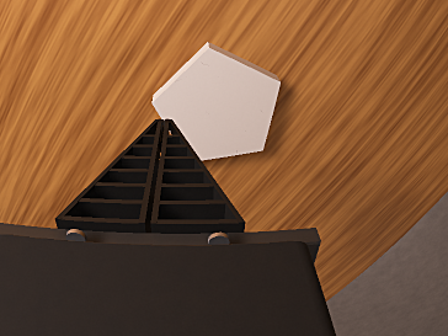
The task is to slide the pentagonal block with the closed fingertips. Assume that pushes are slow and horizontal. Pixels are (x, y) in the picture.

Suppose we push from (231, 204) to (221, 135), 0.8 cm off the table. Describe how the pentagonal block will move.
It slides along with almost no turn.
